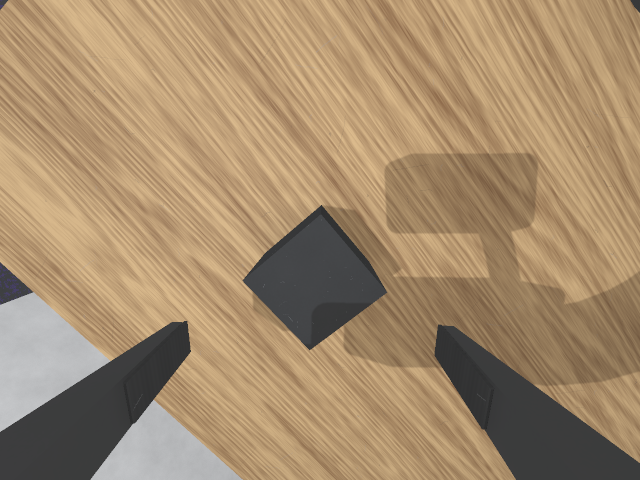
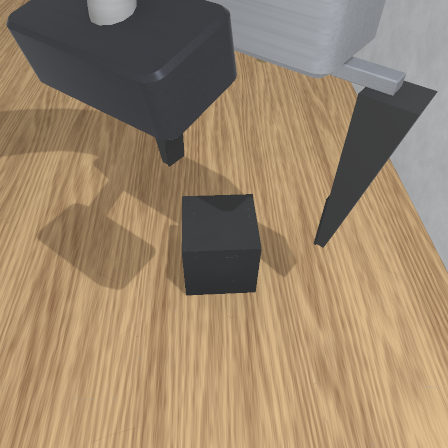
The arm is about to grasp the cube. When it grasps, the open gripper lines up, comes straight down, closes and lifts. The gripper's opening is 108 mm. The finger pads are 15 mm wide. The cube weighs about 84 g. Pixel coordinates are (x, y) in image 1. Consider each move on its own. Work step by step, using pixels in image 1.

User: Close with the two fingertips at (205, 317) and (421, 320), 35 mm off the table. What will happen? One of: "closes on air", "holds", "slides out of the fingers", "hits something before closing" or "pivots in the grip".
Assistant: Way in: clear.
The fingers overlap it by 11 mm from their tips.
They meet a corner or a slope.
That's too steep for friction to hold.
Answer: slides out of the fingers

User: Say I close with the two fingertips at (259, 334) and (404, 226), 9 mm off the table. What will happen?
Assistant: Way in: clear.
The fingers overlap it by 36 mm from their tips.
Width at the pads: 45 mm
Once gripped, the pads press on it head-on.
Weight: about 84 g
Center of mass: (316, 269), 15 mm horizontally from the middle of where it's gripped
The pads can hold that.
Answer: It's held firmly, and lifts cleanly.

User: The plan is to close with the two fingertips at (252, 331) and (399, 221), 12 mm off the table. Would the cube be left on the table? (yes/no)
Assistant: Way in: clear.
The fingers overlap it by 33 mm from their tips.
Width at the pads: 44 mm
Once gripped, the pads press on it head-on.
Weight: about 84 g
Center of mass: (316, 269), 9 mm horizontally from the middle of where it's gripped
The pads can hold that.
Answer: no

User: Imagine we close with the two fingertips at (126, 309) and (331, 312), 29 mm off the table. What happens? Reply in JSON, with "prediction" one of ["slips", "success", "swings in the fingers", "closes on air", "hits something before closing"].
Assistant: Way in: a finger hits the cube at (335, 315).
Answer: {"prediction": "hits something before closing"}

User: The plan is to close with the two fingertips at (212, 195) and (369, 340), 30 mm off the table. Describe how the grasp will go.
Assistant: Way in: clear.
The fingers overlap it by 16 mm from their tips.
Width at the pads: 46 mm
Once gripped, the pads press on it head-on.
Weight: about 84 g
Center of mass: (316, 269), 7 mm horizontally from the middle of where it's gripped
The pads can hold that.
Answer: It's held firmly, and lifts cleanly.

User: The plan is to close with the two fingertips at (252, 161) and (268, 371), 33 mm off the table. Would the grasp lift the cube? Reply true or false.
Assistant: Way in: clear.
The fingers overlap it by 13 mm from their tips.
They meet a corner or a slope.
That's too steep for friction to hold.
Answer: false
